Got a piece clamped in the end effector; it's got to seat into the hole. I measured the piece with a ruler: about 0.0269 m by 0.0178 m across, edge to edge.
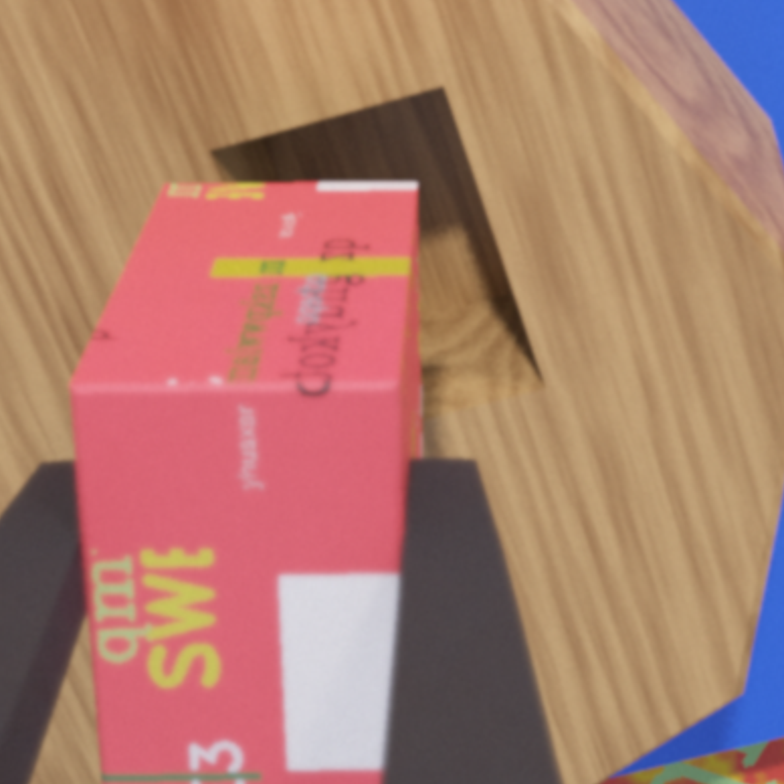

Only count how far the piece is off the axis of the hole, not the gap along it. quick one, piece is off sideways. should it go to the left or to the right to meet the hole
to the right

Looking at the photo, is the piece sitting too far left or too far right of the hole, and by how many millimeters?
Too far left, 6 mm

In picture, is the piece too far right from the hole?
No

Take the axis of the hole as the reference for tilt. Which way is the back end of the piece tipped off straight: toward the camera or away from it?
The back end is tipped toward the camera.

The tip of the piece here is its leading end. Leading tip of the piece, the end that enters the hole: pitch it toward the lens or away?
Toward the lens

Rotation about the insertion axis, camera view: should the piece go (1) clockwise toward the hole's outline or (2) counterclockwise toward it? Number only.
2
